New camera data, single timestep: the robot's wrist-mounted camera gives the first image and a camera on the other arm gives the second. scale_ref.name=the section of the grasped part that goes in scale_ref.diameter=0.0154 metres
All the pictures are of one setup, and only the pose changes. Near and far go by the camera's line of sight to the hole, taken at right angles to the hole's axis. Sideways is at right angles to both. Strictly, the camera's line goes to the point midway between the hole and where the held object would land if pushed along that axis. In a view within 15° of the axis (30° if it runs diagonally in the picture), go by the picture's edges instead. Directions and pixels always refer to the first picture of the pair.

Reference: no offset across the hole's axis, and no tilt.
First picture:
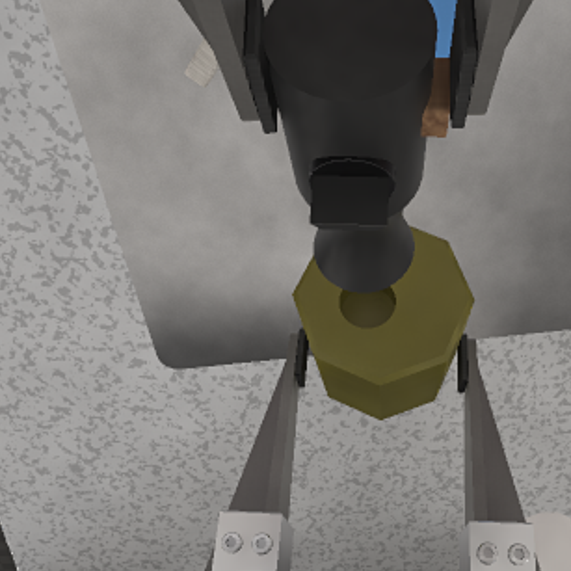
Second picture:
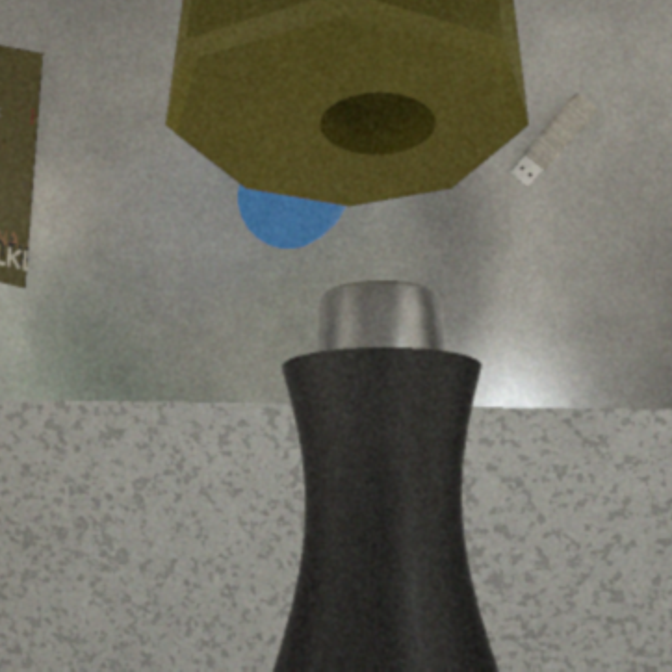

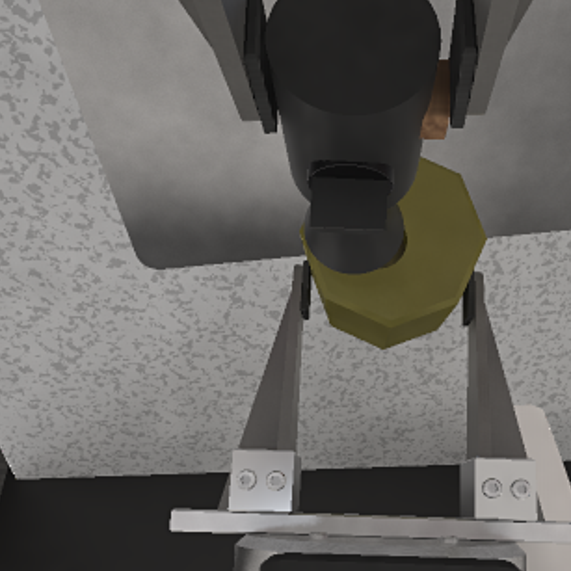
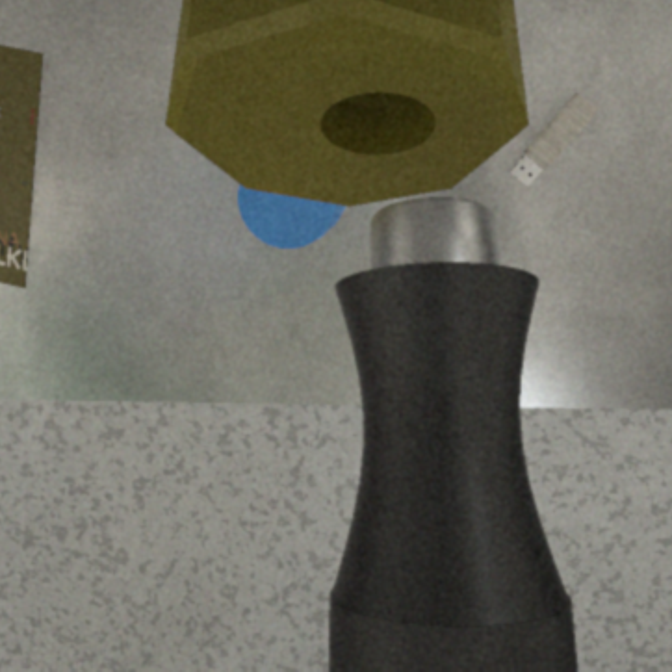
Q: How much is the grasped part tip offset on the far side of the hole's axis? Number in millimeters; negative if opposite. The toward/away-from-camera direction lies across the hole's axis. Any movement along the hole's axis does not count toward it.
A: -5.7
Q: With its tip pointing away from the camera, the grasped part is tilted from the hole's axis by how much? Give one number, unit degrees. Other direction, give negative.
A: -5
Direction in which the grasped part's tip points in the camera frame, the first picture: [-0.03, 0.22, 0.98]

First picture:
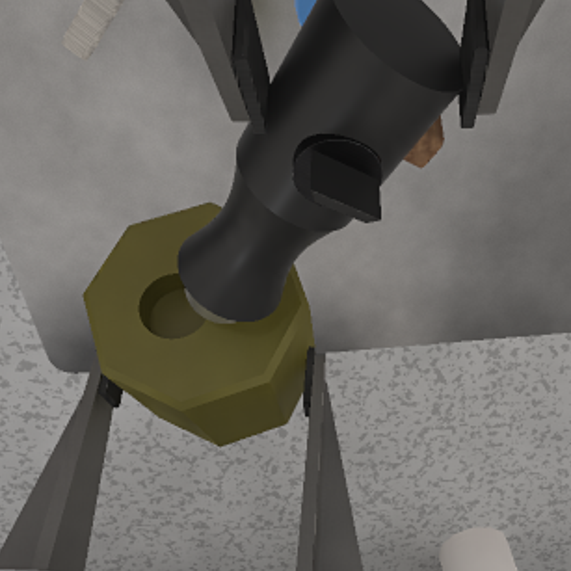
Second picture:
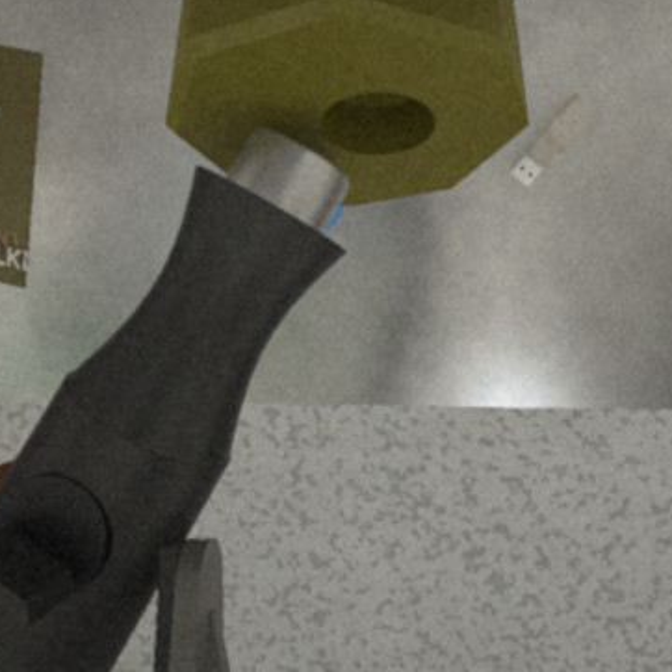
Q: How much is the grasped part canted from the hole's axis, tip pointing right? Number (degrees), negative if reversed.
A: -33
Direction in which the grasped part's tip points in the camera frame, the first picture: [-0.54, 0.47, 0.70]

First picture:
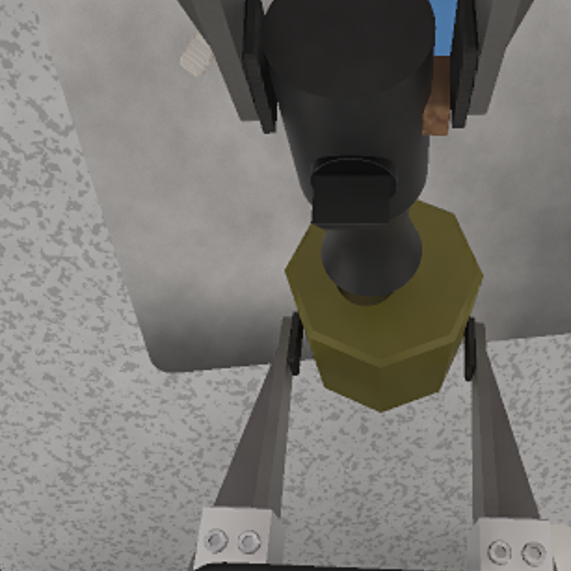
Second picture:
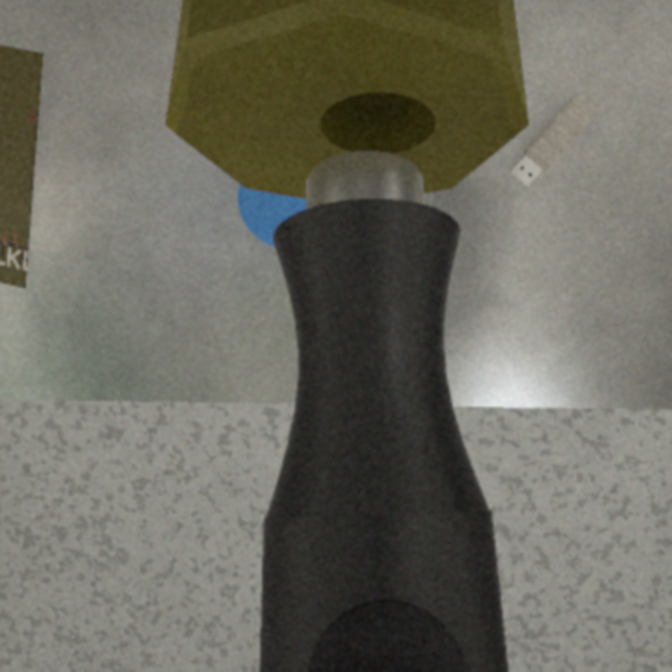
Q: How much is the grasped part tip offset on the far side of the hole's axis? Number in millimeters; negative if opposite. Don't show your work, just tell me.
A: -1.7
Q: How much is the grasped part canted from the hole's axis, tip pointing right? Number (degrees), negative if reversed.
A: +2
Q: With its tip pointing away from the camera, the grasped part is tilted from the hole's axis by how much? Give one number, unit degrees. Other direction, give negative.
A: 0
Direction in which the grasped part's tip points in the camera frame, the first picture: [0.05, 0.33, 0.94]

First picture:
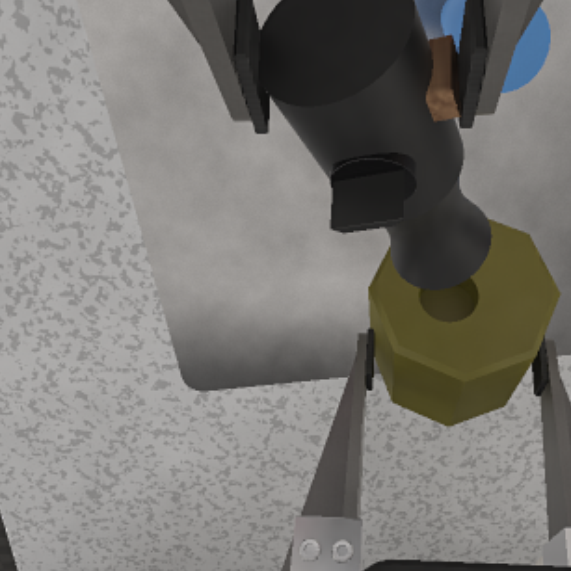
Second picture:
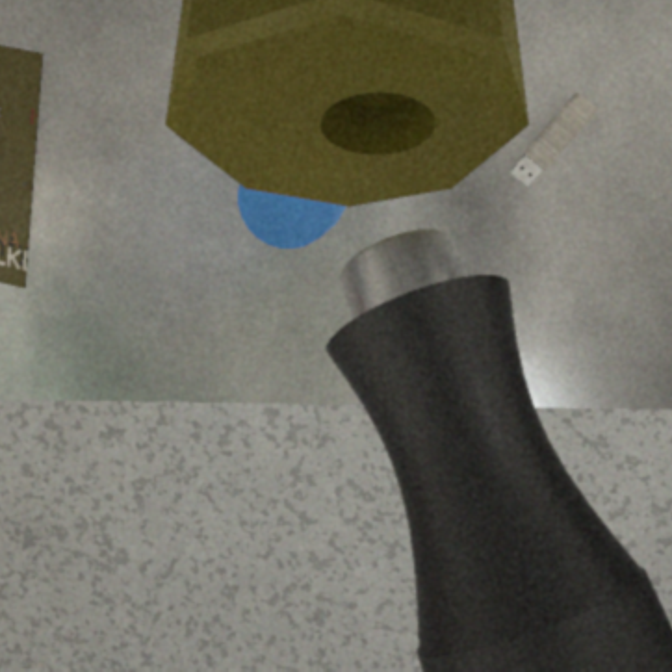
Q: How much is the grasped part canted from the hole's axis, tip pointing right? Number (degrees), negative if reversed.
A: +17
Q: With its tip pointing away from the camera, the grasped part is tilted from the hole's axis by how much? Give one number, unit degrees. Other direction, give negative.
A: +7
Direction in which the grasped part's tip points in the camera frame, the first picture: [0.33, 0.30, 0.89]

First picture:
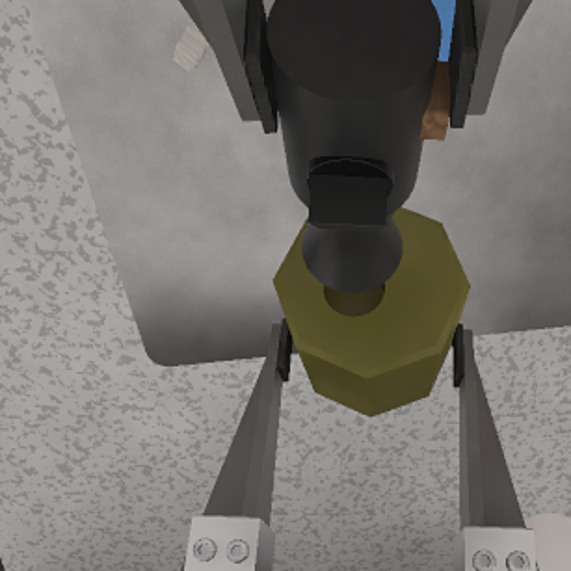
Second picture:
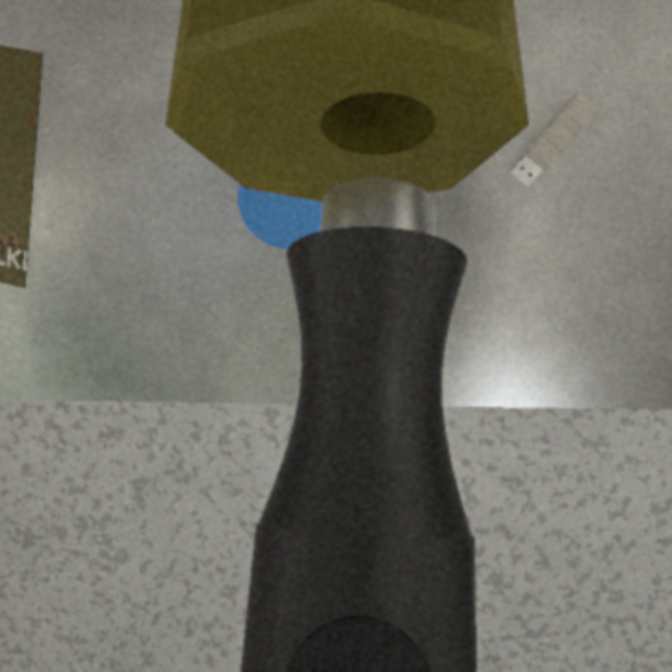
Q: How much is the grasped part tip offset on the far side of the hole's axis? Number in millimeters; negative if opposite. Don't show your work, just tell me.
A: +2.1
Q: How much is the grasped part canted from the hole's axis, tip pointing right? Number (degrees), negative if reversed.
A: -3
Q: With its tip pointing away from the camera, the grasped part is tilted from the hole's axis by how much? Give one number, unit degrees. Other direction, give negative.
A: 0
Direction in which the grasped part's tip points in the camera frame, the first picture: [-0.03, 0.31, 0.95]
